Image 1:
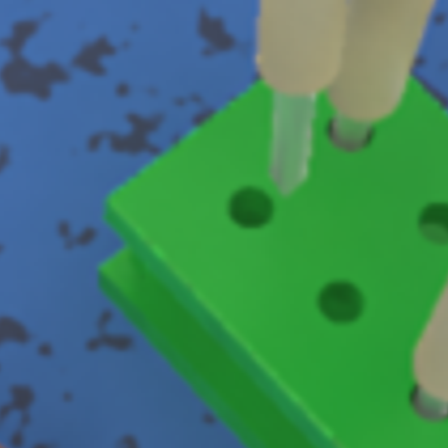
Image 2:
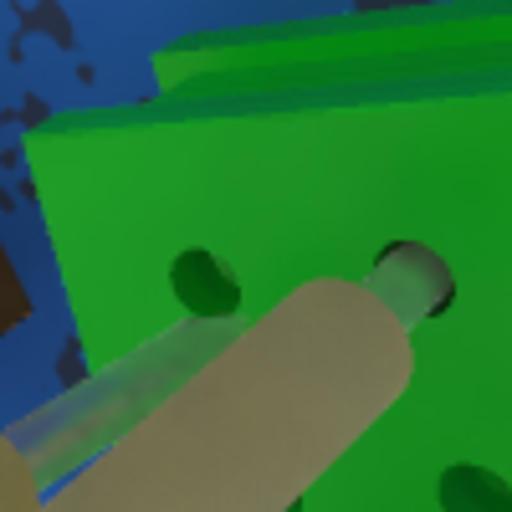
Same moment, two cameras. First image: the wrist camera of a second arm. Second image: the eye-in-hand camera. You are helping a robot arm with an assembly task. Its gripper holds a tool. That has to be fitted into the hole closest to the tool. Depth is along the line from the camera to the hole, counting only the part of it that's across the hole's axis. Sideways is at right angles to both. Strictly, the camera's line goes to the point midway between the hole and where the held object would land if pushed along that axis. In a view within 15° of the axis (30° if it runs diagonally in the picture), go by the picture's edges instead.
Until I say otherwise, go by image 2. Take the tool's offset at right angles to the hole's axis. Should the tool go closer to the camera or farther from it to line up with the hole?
Farther

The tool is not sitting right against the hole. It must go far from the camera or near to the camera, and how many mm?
Far from the camera, by 2.1 mm.

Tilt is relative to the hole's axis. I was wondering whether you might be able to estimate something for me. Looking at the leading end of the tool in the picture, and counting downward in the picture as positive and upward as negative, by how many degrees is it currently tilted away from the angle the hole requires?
+4°

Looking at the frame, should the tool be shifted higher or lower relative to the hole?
Higher

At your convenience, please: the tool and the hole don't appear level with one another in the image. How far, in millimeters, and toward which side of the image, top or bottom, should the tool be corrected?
Toward the top, 3.6 mm

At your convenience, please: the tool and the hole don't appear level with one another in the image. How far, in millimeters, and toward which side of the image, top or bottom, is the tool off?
Toward the bottom, 3.6 mm
